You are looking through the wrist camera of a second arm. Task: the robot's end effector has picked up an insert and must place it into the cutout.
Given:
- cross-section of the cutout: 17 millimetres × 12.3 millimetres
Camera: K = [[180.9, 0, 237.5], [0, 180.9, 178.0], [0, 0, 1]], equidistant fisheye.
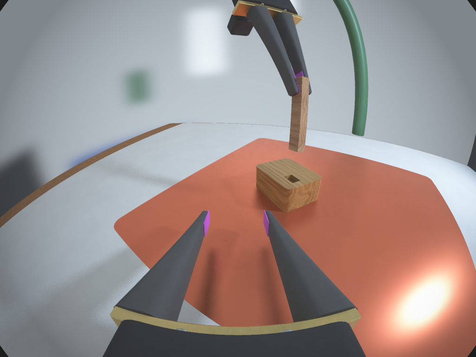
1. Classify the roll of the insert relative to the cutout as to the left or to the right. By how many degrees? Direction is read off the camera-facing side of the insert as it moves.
Can't tell exactly from this view: somewhere between 25° left and 10° right. A closer look or another angle would help.

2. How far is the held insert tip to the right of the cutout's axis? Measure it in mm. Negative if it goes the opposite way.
1.8

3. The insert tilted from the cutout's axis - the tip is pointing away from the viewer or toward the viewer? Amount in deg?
8° toward

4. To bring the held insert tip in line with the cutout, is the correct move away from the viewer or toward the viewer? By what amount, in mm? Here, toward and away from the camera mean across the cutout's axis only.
Unclear from this view: probably between 4.0 mm toward and 8.0 mm away. A closer look or another angle would help.
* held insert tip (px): [296, 150]
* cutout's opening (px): [291, 178]
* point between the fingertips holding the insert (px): [300, 94]
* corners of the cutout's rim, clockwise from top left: [283, 176], [291, 174], [300, 180], [292, 183]
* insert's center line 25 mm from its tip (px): [298, 127]
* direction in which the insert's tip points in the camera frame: [-0.02, 0.93, 0.36]
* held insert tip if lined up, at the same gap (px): [294, 149]
